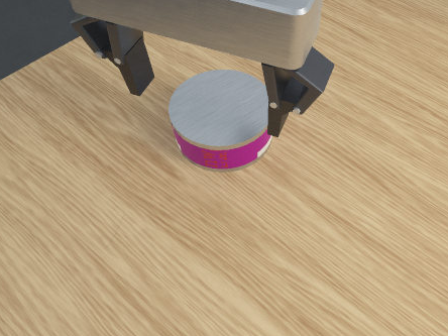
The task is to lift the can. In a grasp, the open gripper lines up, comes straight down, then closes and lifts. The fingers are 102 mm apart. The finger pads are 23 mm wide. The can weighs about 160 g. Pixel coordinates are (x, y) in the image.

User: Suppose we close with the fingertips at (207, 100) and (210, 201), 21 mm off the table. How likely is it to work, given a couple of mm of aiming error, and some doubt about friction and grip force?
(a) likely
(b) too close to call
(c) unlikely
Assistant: c
